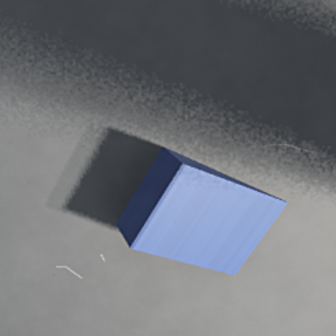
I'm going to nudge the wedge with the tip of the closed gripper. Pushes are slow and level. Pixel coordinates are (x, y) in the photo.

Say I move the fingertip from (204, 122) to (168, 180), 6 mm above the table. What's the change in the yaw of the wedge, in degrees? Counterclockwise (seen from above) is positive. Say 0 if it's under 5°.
21
